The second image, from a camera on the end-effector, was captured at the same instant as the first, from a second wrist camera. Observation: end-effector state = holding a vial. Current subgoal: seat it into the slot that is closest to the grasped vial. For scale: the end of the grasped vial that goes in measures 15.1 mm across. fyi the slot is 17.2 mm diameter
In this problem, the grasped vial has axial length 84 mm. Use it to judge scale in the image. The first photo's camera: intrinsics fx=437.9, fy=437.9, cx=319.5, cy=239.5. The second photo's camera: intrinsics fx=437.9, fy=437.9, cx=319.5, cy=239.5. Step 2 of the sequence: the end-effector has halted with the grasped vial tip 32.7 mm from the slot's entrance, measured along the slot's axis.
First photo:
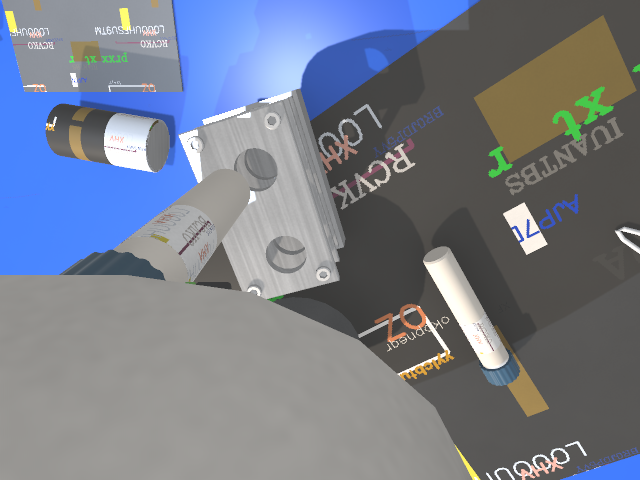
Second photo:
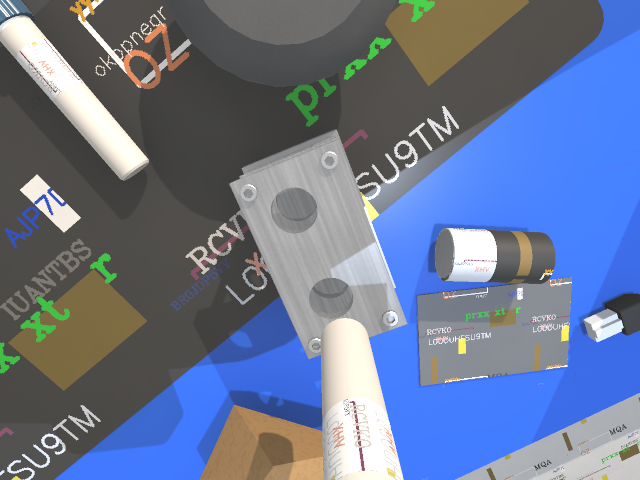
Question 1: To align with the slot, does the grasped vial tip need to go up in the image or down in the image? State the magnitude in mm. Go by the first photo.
0.0 mm

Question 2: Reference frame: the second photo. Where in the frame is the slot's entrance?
(331, 298)

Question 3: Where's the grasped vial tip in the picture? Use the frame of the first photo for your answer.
(227, 191)

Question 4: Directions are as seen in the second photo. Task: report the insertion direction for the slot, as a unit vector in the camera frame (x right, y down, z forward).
[0.00, -0.27, 0.96]

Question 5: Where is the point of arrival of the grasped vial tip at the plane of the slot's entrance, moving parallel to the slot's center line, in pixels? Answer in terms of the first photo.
(247, 170)

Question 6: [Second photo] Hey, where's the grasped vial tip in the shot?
(344, 338)

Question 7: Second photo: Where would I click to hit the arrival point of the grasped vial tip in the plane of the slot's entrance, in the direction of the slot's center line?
(339, 297)

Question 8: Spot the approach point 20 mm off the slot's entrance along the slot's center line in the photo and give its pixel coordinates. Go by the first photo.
(245, 182)

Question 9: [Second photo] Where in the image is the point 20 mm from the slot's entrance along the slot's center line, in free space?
(332, 321)

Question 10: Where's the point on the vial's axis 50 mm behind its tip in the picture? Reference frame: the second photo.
(359, 455)

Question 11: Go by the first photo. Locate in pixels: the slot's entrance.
(255, 170)

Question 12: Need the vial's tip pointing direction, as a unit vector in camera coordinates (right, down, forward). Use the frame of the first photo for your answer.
[0.04, -0.36, 0.93]

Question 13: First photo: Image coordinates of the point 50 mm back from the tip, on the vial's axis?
(171, 250)
